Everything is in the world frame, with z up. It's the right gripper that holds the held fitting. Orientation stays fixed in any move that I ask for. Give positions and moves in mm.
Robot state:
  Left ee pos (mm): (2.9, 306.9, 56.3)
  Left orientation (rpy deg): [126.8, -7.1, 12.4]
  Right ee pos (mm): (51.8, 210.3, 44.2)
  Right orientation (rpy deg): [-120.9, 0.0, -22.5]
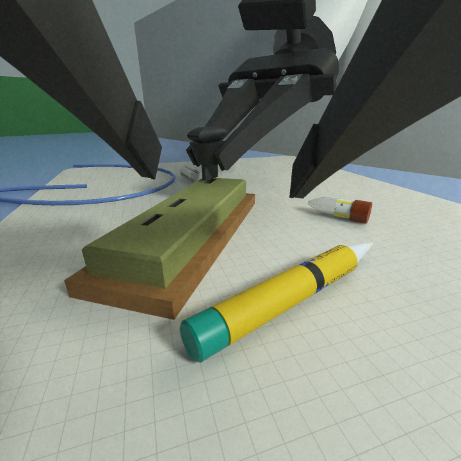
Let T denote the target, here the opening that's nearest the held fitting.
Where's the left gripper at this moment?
(2.9, 306.9, 56.3)

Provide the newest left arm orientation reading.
[126.8, -7.1, 12.4]
